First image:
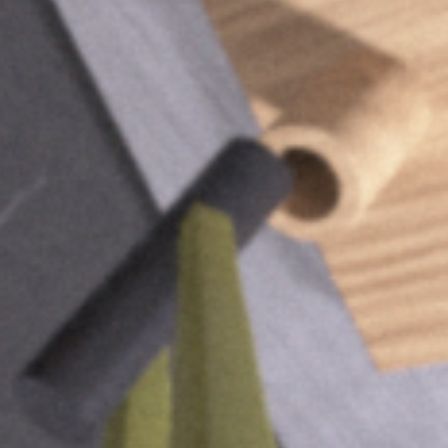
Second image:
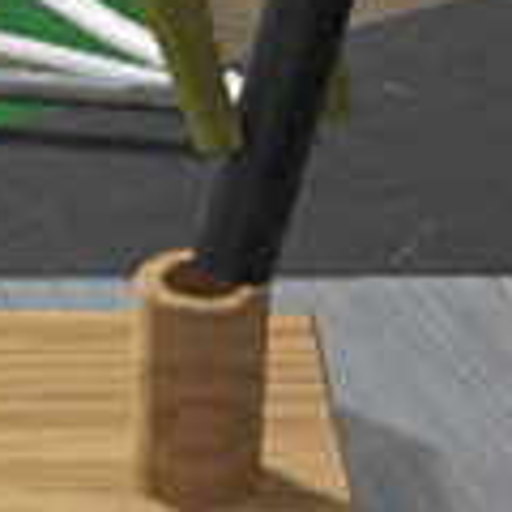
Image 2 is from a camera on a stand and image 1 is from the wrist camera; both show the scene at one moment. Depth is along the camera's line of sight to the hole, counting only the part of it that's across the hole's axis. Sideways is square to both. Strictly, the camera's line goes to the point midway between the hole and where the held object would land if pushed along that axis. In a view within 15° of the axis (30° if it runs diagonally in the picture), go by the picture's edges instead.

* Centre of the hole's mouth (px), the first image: (301, 184)
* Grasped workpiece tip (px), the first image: (256, 169)
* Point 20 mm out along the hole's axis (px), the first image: (242, 249)
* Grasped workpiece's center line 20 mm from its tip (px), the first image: (177, 261)
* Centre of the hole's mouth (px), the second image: (204, 278)
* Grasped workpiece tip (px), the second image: (231, 271)
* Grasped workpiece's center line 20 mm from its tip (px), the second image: (271, 133)
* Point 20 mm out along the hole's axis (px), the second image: (209, 147)
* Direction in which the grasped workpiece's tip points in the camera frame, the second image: [-0.27, 0.95, 0.16]
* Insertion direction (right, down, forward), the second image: [-0.04, 0.93, 0.36]
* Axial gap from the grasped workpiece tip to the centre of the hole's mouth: 3.8 mm
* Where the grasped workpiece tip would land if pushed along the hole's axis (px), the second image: (229, 296)
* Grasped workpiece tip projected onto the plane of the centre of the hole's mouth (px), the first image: (267, 158)
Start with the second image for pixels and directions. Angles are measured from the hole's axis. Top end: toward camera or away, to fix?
toward
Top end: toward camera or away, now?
away
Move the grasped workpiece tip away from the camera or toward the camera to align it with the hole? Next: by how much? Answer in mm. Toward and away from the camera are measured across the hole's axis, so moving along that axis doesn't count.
4.8 mm away
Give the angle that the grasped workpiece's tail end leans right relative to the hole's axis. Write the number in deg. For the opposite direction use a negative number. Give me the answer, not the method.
13
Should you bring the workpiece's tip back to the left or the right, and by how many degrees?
The right, 13°
